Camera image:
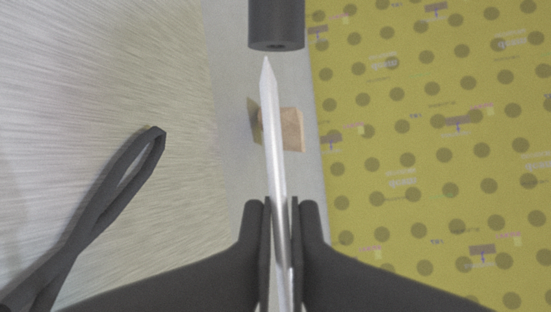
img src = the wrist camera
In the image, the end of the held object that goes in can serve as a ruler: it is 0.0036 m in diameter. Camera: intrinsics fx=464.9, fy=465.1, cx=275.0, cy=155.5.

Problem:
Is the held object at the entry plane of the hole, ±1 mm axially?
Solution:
No
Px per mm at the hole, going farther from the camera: 0.9
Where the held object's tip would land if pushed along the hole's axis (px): (265,40)
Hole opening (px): (276,46)
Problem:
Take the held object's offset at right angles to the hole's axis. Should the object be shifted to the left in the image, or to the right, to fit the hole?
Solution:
It should be shifted to the right.
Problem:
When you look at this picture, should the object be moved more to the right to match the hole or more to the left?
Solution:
right
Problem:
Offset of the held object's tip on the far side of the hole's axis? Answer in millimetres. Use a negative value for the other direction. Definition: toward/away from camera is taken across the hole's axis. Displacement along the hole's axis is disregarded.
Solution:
-7
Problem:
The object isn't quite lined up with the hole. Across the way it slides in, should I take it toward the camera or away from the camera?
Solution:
away
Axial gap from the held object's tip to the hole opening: 3 mm
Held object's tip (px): (265,56)
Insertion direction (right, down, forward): [0.01, -1.00, -0.04]
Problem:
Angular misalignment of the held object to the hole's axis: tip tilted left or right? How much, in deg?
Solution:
5° left
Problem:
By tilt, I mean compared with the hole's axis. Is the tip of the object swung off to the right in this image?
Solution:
No.
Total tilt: 5°
